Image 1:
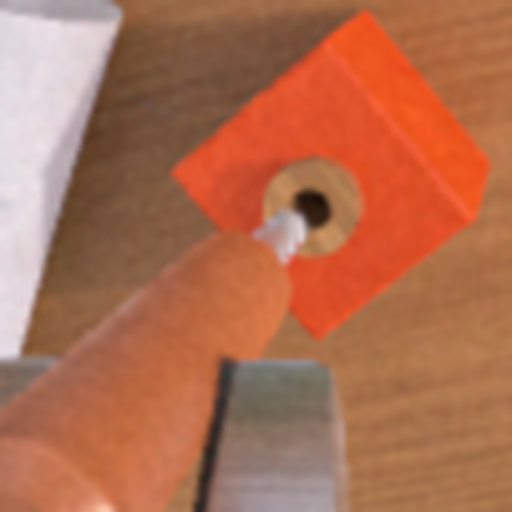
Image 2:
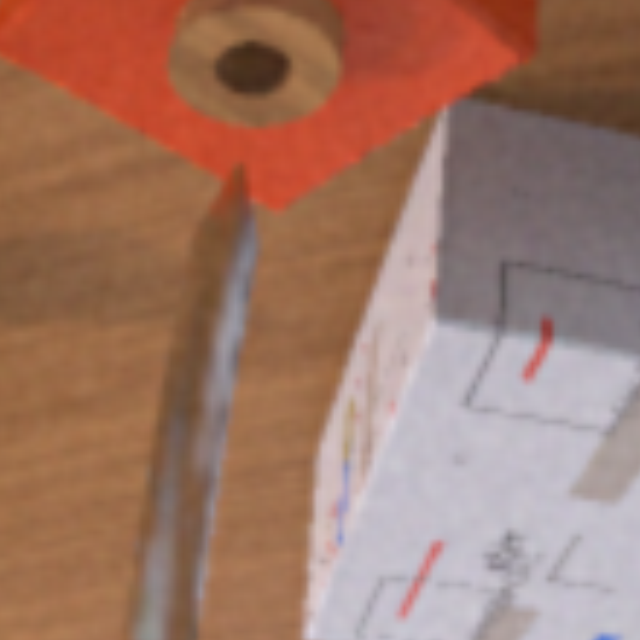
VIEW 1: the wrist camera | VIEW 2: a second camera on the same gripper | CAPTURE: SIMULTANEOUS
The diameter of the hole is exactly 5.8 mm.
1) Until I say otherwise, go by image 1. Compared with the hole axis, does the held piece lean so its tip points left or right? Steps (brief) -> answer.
Tip at [294, 220]
50 mm back along its center line: [213, 311]
If it were straight, that would be at [181, 379]
The difference has a component of 37.6 px right
At about 11.02 px/mm, that's 37.6 / 11.02 = 3.4 mm
Its rear end leans asin(3.4 / 50) = 4° that way, so its tip points left
=> Left

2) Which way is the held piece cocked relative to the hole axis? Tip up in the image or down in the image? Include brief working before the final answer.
Tip at [294, 220]
50 mm back along its center line: [213, 311]
If it were straight, that would be at [181, 379]
The difference has a component of 65.6 px up in the image
At about 10.93 px/mm, that's 65.6 / 10.93 = 6.0 mm
Its rear end leans asin(6.0 / 50) = 7° that way, so its tip points down in the image
=> Down
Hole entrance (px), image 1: [309, 210]
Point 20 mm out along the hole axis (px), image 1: [277, 256]
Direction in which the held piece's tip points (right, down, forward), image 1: [-0.07, -0.25, 0.97]
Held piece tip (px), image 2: [240, 165]
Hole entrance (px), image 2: [253, 69]
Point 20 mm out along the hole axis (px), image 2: [219, 262]
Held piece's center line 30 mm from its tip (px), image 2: [173, 540]
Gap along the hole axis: 9.5 mm
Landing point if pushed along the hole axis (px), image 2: [256, 80]
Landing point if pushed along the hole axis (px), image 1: [309, 201]

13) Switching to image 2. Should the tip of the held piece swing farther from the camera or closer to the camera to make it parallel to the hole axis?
Farther

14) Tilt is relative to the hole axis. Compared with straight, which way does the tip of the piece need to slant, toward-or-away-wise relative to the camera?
Away from the camera
